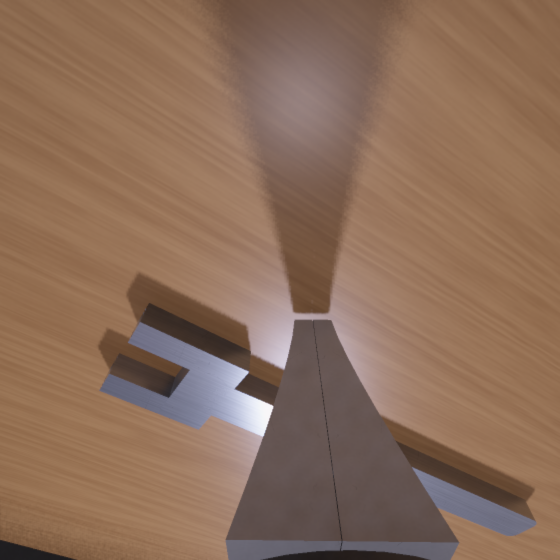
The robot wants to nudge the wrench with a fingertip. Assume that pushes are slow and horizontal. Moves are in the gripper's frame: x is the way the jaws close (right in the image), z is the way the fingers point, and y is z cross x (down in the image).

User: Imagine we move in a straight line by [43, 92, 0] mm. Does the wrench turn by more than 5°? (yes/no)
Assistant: yes
